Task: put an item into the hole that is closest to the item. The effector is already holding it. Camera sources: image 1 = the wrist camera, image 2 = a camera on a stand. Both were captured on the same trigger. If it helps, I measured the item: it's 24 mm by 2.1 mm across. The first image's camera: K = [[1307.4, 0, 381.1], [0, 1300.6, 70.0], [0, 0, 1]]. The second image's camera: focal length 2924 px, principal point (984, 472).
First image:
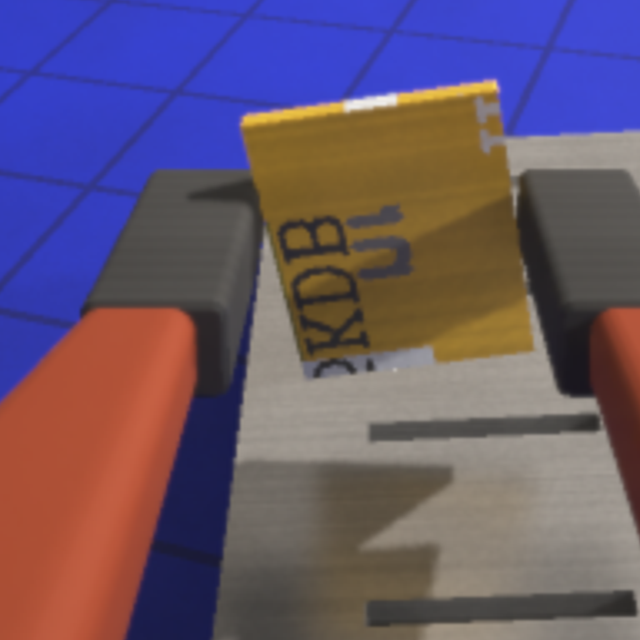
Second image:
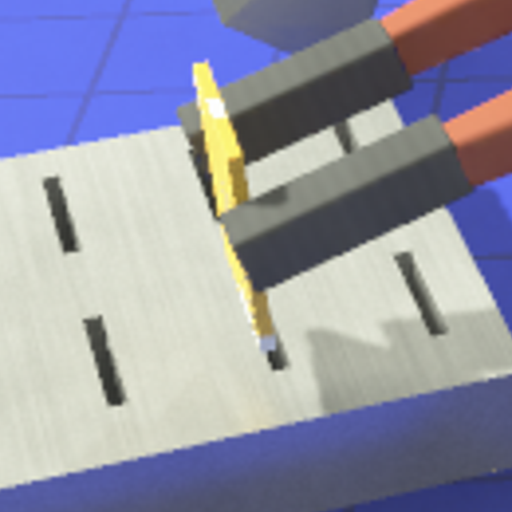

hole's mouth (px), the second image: (265, 326)
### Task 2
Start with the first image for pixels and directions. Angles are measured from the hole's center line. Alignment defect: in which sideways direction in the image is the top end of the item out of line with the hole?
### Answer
Left
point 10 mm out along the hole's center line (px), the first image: (481, 356)
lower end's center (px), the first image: (419, 360)
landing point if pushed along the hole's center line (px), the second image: (260, 351)
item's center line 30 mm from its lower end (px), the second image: (219, 121)
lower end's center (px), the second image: (251, 302)
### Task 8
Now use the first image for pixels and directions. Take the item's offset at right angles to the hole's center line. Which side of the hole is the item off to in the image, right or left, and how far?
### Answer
Left, 6.4 mm
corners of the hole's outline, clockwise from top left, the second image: (239, 286), (258, 282), (292, 367), (272, 371)
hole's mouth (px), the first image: (483, 427)
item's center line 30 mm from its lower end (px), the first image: (371, 121)
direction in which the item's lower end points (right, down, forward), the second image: [-0.02, 0.76, 0.65]
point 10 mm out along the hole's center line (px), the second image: (254, 265)
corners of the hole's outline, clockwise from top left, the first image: (368, 423), (598, 412), (602, 431), (367, 442)
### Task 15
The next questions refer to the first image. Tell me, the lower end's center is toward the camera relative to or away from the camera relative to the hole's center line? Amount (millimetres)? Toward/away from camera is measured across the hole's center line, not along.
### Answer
away, 1.8 mm
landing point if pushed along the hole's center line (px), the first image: (423, 417)
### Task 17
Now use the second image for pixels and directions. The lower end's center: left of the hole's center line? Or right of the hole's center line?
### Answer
left
